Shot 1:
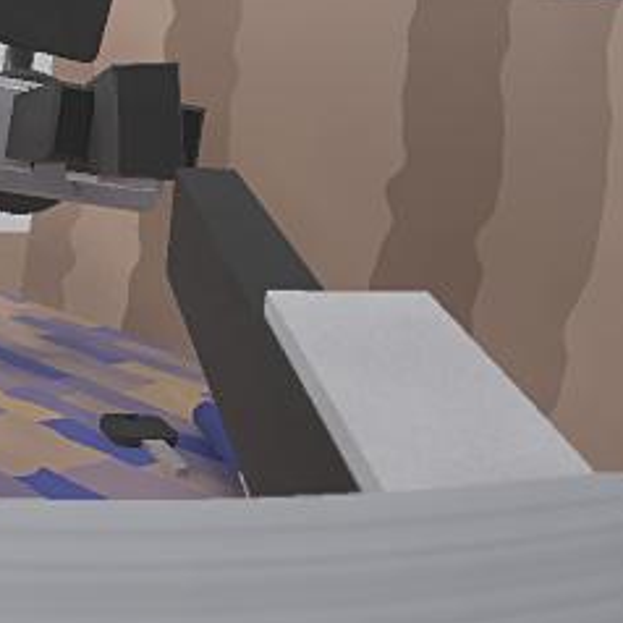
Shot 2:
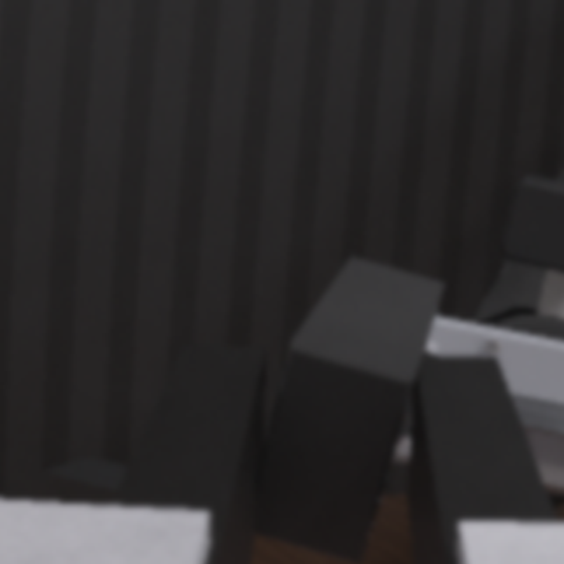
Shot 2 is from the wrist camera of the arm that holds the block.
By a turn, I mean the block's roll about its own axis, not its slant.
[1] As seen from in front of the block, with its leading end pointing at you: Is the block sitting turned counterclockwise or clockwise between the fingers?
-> counterclockwise
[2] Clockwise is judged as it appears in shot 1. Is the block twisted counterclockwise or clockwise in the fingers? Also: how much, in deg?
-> counterclockwise, 12 degrees
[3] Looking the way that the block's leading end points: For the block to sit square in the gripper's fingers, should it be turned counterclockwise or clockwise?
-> counterclockwise
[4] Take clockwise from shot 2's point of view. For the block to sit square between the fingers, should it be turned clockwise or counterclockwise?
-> counterclockwise
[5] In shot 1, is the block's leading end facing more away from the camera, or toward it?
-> toward
